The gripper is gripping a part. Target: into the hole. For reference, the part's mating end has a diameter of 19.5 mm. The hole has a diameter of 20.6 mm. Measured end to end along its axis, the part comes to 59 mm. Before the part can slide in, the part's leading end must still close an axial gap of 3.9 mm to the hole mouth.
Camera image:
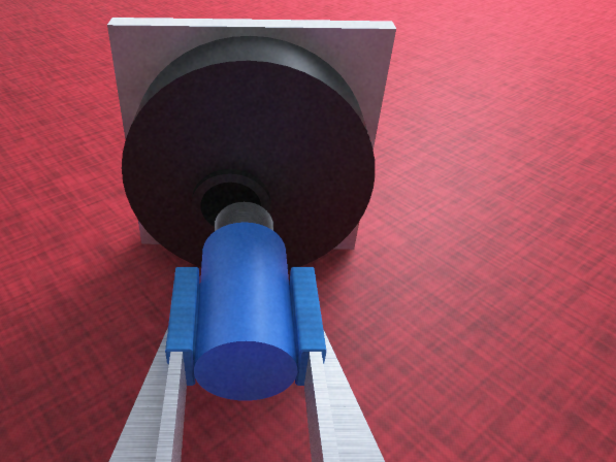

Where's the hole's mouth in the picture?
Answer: (230, 207)
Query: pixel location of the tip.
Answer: (243, 223)
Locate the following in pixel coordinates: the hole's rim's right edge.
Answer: (261, 209)
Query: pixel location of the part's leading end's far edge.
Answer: (242, 244)
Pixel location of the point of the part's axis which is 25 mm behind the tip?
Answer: (244, 277)
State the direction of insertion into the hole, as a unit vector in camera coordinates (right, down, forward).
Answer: [0.04, -0.65, 0.76]
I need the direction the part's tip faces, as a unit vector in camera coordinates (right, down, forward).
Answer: [0.00, -0.67, 0.74]
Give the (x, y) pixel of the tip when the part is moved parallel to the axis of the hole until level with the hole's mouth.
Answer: (244, 216)
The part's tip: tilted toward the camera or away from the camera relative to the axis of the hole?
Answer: Toward
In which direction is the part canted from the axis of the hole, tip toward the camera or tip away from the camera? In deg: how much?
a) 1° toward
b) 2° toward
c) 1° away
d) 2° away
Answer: b
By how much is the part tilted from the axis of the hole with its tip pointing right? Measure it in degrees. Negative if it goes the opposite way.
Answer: -2
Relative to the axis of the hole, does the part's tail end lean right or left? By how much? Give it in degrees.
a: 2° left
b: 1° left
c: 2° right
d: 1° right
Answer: c
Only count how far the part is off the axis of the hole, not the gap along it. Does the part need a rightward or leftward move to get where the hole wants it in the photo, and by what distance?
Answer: Leftward, 4.7 mm
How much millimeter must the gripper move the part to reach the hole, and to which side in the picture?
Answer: 4.7 mm to the left
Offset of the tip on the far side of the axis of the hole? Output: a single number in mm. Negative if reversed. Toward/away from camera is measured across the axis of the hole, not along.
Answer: 3.4
